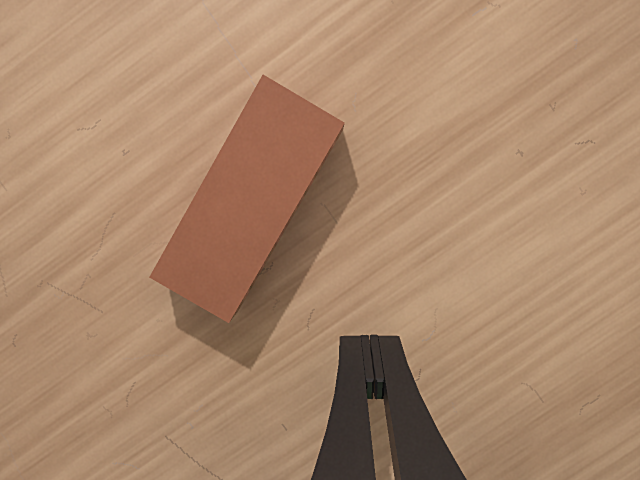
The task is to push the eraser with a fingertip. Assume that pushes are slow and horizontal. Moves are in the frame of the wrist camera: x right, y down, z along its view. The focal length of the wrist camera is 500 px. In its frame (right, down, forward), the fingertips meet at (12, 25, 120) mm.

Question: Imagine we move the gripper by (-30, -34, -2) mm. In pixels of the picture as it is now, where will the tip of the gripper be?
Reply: (240, 203)

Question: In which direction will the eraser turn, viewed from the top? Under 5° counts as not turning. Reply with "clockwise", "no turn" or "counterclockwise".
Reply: clockwise
